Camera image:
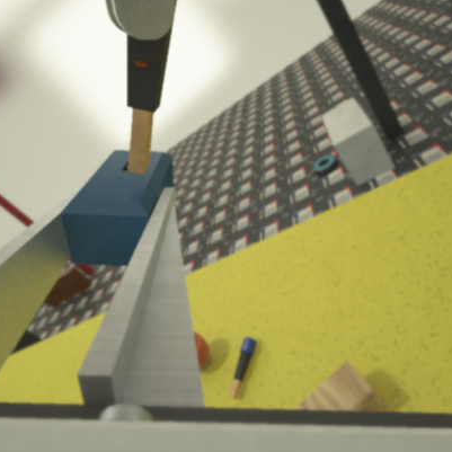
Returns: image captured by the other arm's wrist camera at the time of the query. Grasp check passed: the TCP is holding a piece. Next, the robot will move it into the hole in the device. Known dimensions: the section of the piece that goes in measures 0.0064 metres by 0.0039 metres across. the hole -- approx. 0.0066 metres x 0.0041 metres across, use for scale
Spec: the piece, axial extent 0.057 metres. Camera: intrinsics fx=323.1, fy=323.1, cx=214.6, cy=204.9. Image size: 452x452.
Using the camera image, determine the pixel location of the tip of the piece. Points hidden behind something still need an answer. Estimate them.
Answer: (138, 168)
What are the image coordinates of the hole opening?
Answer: (132, 165)
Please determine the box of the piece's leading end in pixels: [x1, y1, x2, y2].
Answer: [127, 162, 149, 175]
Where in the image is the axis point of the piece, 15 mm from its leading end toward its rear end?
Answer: (143, 108)
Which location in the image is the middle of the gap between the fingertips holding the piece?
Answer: (139, 36)
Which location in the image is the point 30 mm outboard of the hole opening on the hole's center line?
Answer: (119, 48)
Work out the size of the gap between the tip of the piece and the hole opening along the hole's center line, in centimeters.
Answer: 0.37
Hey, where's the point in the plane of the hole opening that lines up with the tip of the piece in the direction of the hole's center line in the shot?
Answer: (140, 181)
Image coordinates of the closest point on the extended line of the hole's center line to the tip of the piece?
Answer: (131, 153)
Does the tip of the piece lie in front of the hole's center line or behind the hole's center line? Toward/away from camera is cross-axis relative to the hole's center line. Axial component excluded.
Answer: in front
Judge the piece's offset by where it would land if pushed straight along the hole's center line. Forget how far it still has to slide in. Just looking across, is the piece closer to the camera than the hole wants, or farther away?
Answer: closer
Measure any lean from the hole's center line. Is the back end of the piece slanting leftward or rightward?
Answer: It slants rightward.
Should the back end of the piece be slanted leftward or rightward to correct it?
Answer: It should be slanted leftward.
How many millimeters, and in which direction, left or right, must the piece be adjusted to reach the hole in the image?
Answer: 1.5 mm, left
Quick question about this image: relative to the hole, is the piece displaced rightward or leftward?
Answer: It's displaced rightward.
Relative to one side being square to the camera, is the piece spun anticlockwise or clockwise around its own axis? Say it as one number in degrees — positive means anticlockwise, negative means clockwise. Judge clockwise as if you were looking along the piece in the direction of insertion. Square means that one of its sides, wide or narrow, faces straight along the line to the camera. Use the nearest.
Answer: -11.8
